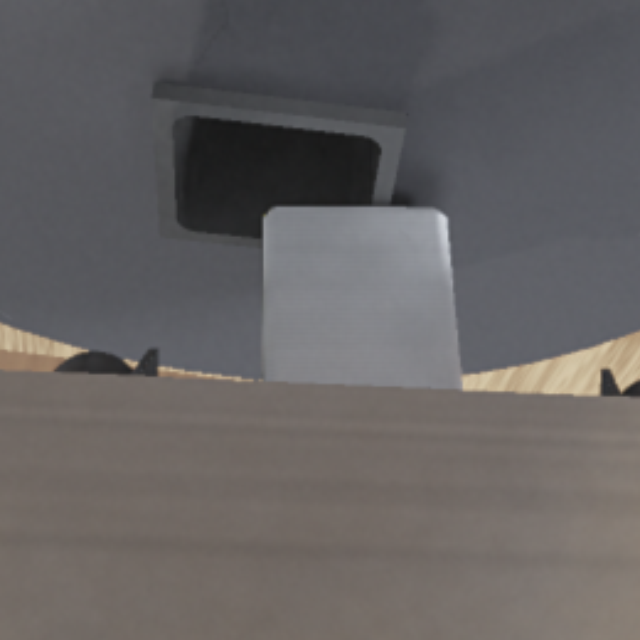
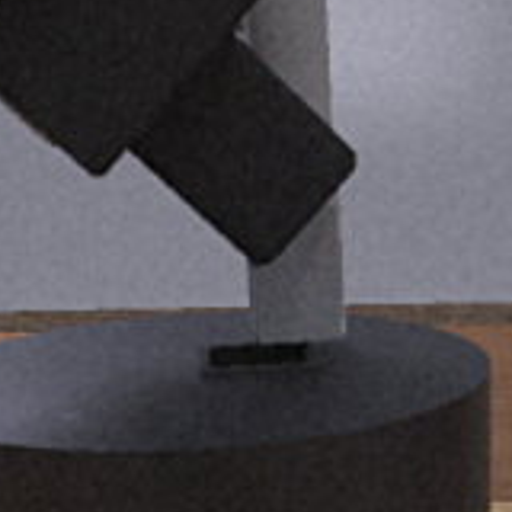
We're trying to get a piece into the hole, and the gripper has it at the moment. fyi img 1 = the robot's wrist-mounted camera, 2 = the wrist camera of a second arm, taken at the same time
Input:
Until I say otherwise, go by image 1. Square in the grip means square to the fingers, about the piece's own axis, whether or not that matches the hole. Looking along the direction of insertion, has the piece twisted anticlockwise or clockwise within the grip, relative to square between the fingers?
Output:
clockwise
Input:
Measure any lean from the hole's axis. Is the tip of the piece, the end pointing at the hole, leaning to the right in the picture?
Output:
No
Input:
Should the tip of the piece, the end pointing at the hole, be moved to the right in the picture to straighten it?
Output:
Yes
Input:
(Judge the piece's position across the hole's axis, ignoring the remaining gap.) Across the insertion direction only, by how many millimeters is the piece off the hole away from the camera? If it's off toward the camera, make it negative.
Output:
+6.6 mm
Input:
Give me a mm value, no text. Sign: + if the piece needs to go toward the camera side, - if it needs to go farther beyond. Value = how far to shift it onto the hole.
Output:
6.6
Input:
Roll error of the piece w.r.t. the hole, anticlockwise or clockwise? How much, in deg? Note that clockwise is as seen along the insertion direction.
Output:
Anticlockwise, 1°
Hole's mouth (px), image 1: [274, 186]
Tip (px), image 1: [349, 253]
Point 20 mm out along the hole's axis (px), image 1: [243, 435]
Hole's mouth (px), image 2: [257, 354]
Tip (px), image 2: [297, 337]
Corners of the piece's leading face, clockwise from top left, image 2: [252, 335], [333, 331], [344, 339], [258, 343]
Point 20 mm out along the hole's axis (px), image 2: [250, 220]
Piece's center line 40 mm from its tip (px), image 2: [284, 69]
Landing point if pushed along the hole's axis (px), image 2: [297, 343]
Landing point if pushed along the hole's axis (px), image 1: [350, 243]
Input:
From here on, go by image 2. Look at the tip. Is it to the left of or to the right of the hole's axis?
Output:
Right
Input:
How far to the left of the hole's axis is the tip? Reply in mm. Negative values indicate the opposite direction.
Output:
-6.2
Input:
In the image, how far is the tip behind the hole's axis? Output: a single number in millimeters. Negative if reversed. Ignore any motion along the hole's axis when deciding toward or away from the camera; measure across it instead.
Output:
6.6
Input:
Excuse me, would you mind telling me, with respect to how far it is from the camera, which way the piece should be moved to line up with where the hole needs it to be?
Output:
Nearer the camera
